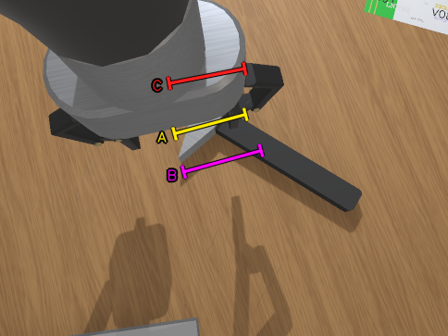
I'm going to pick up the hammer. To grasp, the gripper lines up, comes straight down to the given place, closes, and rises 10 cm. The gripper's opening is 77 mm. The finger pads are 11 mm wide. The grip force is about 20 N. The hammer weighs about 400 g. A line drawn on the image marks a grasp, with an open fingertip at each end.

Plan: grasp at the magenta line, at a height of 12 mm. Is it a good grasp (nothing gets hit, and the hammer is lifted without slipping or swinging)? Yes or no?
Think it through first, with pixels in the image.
Open fingertips: (183, 171) and (261, 150)
Way in: a finger hits the hammer at (263, 154).
Answer: No
